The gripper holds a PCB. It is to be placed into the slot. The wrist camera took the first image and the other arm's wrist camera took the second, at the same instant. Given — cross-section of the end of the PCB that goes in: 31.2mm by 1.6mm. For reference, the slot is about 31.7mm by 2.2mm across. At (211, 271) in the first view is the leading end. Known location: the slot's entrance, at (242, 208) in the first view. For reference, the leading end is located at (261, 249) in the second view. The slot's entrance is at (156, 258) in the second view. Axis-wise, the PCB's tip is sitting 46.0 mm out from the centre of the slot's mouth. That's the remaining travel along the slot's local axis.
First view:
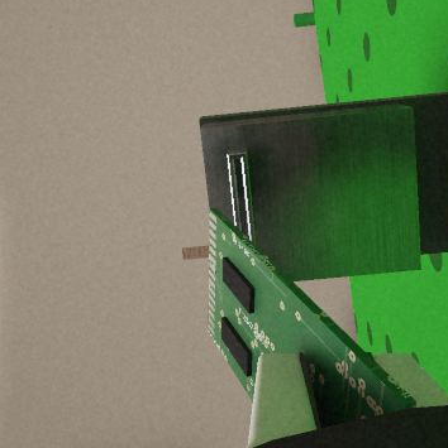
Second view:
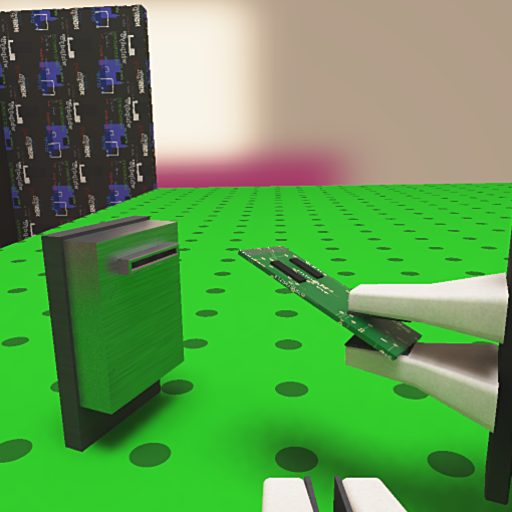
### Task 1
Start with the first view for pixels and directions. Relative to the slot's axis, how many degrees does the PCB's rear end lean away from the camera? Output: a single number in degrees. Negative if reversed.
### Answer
6

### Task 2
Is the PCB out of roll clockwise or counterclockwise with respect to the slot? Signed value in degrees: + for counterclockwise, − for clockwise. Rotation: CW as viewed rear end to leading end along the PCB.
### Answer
-6

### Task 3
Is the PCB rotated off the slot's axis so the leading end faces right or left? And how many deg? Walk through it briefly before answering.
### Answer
Leading end at (211, 271)
30 mm back along its center line: (277, 354)
If it were straight, that would be at (200, 344)
The difference has a component of 77.9 px right
At about 5.87 px/mm, that's 77.9 / 5.87 = 13.3 mm
Its rear end leans asin(13.3 / 30) = 26° that way, so its leading end points left
So: 26° left

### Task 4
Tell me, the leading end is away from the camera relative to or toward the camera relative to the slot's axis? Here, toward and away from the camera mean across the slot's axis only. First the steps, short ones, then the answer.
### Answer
The first view: leading end at (211, 271), slot at (242, 208)
The second view: leading end at (261, 249), slot at (156, 258)
Let g be the gap along the axis, d the offset away from the first view's camera, and s the offset to the right in the first view
s ≈ -6.7 mm
In the first view it looks 14.0 mm out along the axis: 0.28 g + 0.96 d + 0.07 s = 14.0
In the second view it looks 36.9 mm out along the axis: 0.83 g - 0.56 d + 0.04 s = 36.9
Solving: g = 45.9 mm, d = 1.7 mm
So: Away
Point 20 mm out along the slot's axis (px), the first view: (242, 229)
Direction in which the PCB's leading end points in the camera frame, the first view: [-0.43, -0.27, 0.86]
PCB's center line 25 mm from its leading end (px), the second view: (317, 286)
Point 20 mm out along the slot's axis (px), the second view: (199, 262)
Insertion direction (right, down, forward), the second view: [-0.90, -0.09, 0.43]
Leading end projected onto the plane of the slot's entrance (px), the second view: (155, 241)
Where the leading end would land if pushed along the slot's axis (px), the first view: (220, 212)

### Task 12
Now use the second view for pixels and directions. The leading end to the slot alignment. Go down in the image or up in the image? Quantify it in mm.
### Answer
6.6 mm down
